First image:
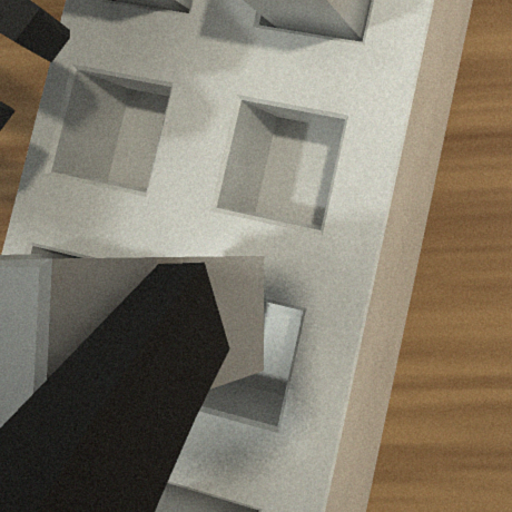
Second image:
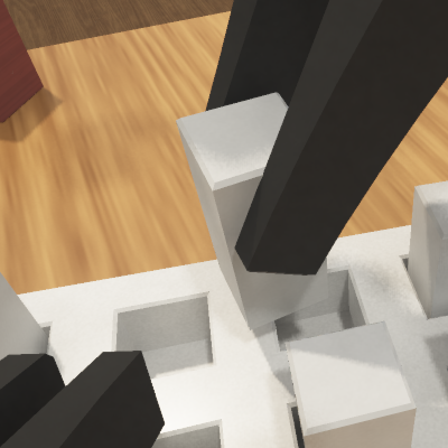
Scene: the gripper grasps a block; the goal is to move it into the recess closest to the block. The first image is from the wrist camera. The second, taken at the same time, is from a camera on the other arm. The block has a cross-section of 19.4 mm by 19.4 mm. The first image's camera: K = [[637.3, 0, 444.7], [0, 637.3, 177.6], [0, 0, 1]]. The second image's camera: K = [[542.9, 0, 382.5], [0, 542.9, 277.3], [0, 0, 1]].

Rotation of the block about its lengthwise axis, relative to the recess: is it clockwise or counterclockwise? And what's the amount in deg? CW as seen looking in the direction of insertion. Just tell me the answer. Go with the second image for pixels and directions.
14° counterclockwise
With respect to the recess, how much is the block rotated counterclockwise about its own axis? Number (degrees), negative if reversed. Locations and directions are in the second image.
14
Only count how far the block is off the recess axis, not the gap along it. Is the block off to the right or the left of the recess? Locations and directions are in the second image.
It's off to the left.
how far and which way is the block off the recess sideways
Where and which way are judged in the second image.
9.5 mm left
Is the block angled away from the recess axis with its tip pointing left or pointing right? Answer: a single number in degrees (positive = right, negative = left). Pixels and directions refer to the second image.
-1
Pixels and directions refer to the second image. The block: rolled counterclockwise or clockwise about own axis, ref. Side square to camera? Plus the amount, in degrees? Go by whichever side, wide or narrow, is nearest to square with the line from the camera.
15° counterclockwise
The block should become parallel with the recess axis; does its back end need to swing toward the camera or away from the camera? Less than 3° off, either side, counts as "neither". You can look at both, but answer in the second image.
away
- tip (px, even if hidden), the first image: (216, 312)
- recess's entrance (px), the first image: (235, 355)
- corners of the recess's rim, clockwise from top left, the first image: (196, 285), (301, 311), (275, 427), (170, 398)
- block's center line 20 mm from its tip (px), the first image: (135, 325)
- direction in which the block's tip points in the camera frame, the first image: [0.25, 0.11, 0.96]
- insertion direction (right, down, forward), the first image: [0.14, 0.10, 0.98]
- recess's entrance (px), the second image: (316, 305)
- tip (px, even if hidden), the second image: (273, 285)
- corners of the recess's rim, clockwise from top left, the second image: (266, 282), (347, 267), (368, 330), (279, 349)
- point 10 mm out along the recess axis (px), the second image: (313, 279)
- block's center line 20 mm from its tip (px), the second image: (264, 230)
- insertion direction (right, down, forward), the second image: [-0.02, 0.67, 0.74]
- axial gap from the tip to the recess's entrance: 11.0 mm
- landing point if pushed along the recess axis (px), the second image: (279, 313)
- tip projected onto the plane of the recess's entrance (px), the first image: (245, 306)
